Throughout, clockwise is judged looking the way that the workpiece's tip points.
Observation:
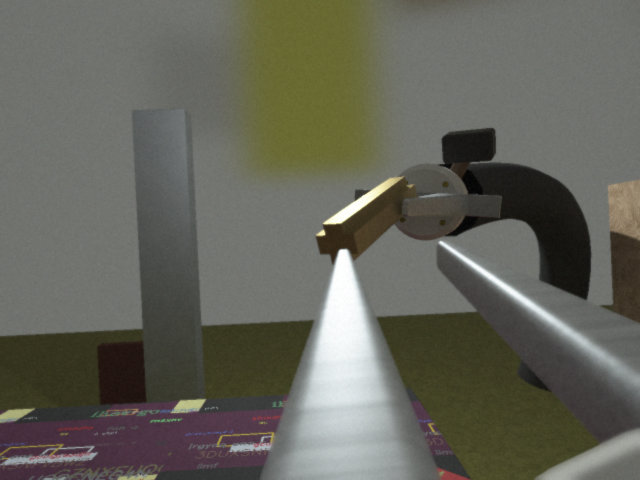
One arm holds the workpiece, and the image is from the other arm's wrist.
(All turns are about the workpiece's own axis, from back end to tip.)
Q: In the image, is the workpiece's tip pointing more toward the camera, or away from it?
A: Toward
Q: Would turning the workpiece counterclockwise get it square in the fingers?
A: Yes
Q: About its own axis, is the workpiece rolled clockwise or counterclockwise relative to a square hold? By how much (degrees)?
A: 9.8° clockwise
